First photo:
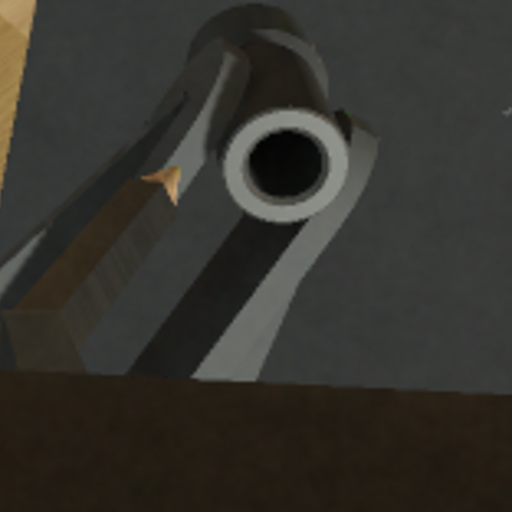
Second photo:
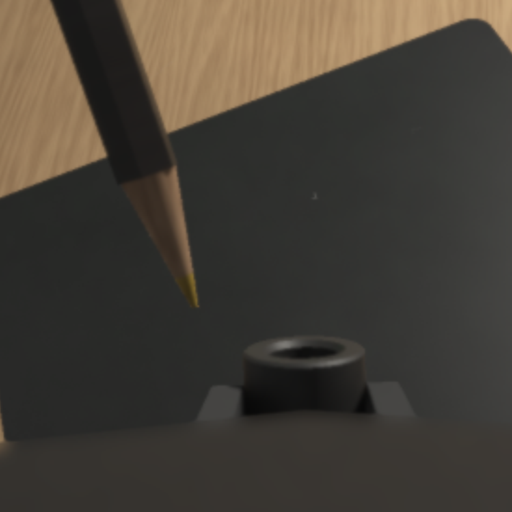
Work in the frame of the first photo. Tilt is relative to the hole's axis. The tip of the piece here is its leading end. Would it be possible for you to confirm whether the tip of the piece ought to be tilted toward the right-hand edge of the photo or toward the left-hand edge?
It ought to be tilted toward the left-hand edge.
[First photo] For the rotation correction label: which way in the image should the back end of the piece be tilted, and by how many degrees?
Right, 14°
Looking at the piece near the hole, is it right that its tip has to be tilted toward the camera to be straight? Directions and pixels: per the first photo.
Yes
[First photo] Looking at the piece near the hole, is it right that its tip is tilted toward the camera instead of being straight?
No
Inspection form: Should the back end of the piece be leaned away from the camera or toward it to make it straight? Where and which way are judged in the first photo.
The back end should be leaned 9° away from the camera.
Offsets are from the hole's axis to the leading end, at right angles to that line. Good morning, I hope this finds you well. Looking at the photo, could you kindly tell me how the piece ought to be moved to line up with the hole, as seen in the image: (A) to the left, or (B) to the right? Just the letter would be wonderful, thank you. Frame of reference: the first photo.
B
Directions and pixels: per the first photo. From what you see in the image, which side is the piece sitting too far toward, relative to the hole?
The left
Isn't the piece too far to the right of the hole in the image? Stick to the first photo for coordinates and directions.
No
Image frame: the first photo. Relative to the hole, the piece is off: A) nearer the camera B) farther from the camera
A
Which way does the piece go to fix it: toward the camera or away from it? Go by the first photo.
Away from the camera, 5.8 mm.
